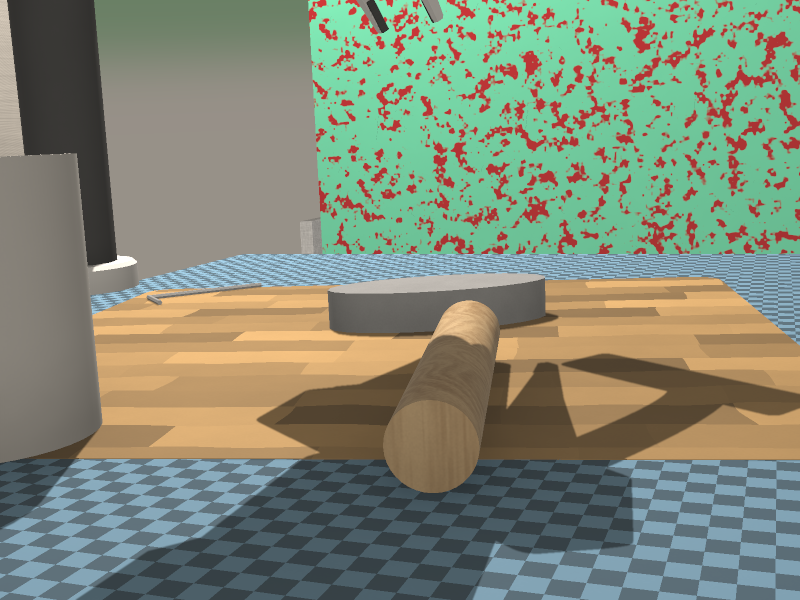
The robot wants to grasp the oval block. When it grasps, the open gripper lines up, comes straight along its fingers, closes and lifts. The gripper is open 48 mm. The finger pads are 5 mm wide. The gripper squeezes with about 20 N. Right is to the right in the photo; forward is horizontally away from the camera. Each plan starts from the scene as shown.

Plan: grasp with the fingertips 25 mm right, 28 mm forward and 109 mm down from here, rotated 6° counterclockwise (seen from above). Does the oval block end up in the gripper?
No.

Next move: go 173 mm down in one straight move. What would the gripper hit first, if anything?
The oval block

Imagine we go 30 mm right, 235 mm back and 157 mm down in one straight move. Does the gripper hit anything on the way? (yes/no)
yes

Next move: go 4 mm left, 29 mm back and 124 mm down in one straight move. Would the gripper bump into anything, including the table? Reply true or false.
false
